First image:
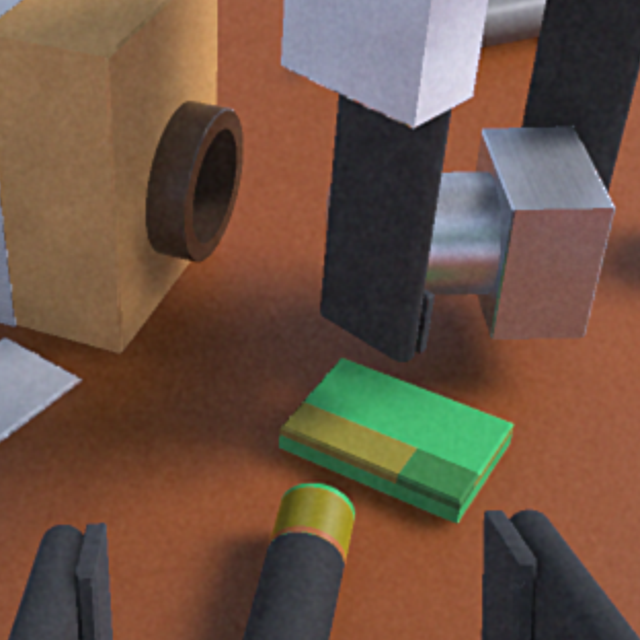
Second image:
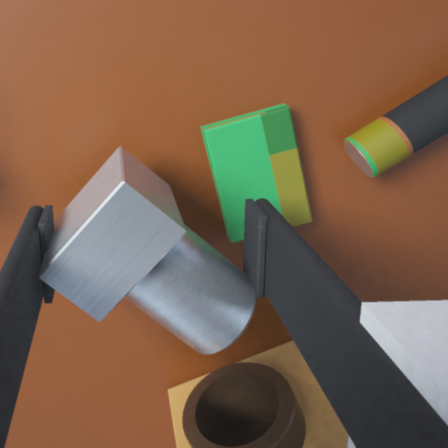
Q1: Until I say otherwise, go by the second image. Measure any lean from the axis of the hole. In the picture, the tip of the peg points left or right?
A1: right
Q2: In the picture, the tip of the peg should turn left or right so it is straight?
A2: left
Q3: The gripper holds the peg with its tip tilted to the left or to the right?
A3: The tip is tilted to the right.
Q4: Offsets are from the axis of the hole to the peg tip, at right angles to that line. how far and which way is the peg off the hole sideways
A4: 9.4 mm right
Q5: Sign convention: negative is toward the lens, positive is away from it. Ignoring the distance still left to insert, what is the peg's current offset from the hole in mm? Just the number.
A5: -1.1
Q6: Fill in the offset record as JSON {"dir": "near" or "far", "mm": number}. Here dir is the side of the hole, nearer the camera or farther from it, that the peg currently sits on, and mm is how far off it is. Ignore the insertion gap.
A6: {"dir": "near", "mm": 1.1}
